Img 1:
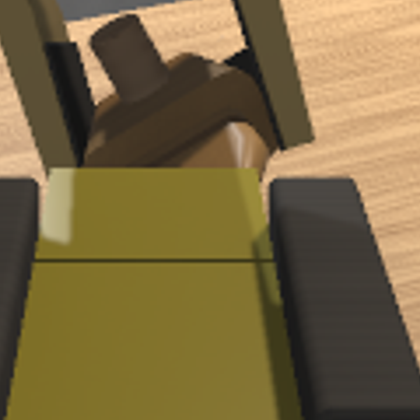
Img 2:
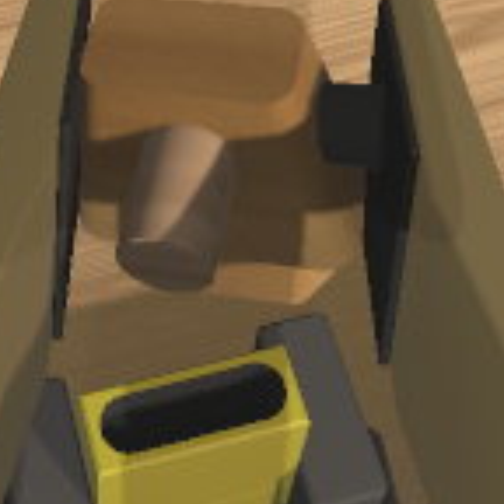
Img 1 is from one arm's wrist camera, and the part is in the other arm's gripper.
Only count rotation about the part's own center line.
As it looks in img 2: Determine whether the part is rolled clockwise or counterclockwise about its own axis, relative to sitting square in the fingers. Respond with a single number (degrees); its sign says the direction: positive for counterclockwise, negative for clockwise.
-10

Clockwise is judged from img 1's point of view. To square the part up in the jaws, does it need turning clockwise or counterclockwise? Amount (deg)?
Clockwise, 10°

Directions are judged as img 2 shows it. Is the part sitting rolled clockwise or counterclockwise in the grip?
Clockwise

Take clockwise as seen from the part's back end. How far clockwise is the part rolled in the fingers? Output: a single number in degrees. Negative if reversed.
+10

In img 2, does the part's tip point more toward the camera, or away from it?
Away
